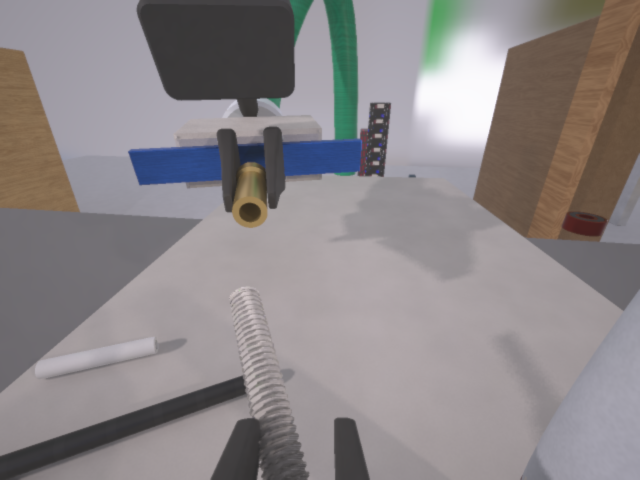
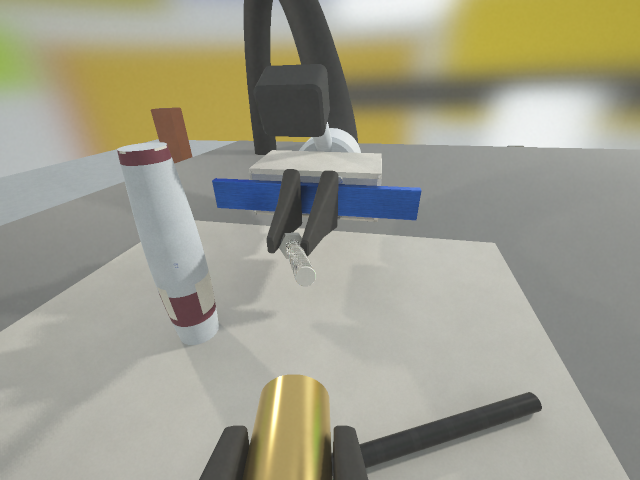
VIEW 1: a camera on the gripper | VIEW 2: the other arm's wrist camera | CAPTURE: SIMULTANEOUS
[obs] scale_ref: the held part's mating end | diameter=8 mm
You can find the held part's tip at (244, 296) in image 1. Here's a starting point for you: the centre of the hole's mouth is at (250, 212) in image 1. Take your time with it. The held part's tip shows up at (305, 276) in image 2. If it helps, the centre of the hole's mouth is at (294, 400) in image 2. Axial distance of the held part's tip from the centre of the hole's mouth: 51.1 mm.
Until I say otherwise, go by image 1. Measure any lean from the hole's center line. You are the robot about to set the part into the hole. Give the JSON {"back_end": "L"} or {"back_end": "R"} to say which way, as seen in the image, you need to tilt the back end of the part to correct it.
{"back_end": "L"}
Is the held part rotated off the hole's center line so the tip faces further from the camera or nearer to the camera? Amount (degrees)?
7.0 degrees nearer
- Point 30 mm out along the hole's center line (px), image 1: (247, 252)
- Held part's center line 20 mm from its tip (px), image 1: (260, 364)
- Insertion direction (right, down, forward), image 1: [-0.17, -0.51, 0.84]
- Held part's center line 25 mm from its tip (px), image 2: (297, 257)
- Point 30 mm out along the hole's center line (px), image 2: (302, 312)
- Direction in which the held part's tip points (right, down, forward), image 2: [0.19, 0.22, -0.96]
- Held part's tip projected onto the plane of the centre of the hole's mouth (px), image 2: (294, 400)
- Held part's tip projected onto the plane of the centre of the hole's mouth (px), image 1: (250, 212)
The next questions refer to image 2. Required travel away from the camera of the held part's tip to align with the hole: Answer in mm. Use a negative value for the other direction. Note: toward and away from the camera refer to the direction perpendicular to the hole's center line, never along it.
0.1
